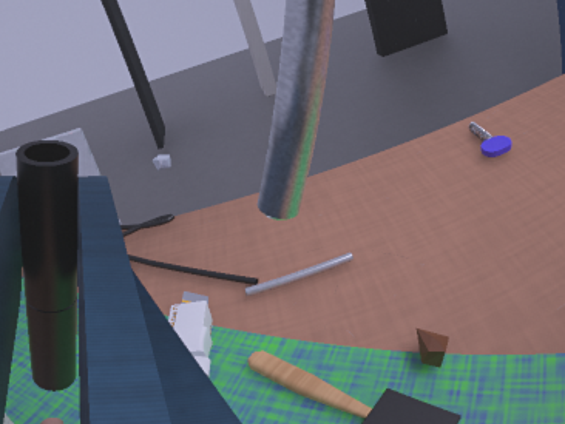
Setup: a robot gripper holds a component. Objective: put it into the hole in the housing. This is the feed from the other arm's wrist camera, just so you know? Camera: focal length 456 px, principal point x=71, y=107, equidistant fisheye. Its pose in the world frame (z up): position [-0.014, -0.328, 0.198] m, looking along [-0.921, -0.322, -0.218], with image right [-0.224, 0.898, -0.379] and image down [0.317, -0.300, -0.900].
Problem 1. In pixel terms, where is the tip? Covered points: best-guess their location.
x=277, y=211

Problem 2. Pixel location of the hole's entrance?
x=47, y=152

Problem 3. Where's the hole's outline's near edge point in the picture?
x=41, y=162

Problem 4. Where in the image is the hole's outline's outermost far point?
x=52, y=143

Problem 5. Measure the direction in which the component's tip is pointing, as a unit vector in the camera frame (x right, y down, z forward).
[0.00, 0.95, 0.33]

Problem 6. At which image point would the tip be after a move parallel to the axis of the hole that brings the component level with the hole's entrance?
x=277, y=212

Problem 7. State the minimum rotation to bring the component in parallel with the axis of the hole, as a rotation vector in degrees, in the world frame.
[0, 0, 0]

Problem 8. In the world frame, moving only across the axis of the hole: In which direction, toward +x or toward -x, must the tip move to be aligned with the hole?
-x

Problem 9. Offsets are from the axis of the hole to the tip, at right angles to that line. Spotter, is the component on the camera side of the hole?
Yes

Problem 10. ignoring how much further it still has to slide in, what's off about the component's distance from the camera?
it's too close

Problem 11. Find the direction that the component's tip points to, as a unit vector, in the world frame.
[0.00, -0.39, -0.92]
